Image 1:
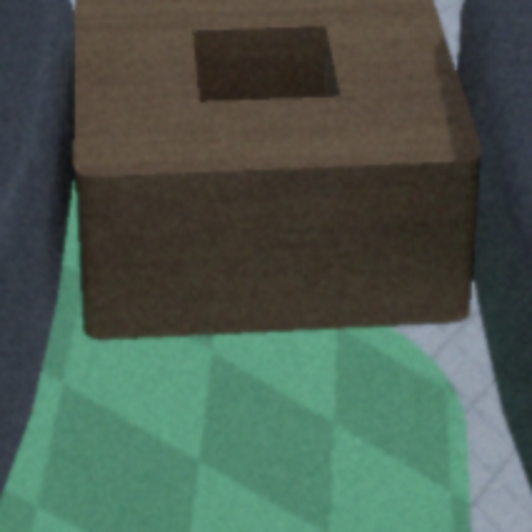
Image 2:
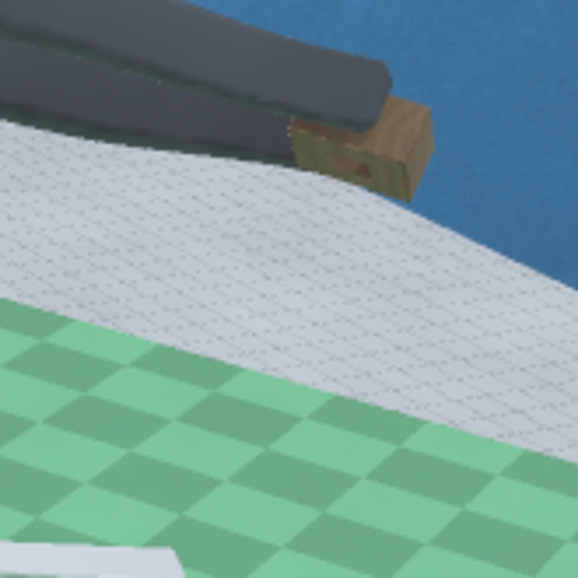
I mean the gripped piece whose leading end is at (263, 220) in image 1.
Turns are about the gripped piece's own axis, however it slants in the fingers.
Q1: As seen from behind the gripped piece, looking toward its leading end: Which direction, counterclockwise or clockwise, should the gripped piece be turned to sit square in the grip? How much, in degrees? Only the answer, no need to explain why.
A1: clockwise, 5°

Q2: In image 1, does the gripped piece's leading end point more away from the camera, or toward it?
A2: away

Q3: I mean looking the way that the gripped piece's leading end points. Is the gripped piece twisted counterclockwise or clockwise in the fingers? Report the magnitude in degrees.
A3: counterclockwise, 5°

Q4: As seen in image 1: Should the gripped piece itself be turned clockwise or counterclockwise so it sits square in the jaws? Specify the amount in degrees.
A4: clockwise, 5°
